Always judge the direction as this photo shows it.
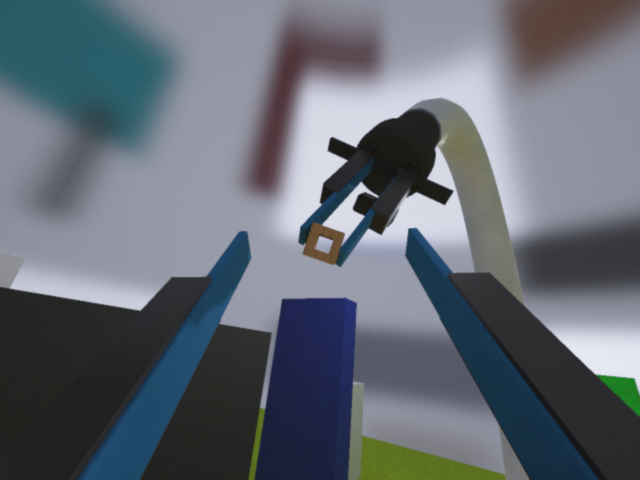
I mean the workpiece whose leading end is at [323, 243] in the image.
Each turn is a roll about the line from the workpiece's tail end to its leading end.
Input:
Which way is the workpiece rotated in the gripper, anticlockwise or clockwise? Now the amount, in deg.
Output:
Anticlockwise, 10.7 degrees
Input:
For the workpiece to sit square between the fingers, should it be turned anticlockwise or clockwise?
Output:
Clockwise
